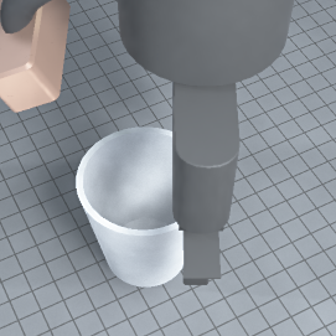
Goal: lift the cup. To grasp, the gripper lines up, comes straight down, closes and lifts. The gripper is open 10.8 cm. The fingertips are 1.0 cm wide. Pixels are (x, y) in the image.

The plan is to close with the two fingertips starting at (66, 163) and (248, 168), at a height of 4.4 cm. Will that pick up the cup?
No
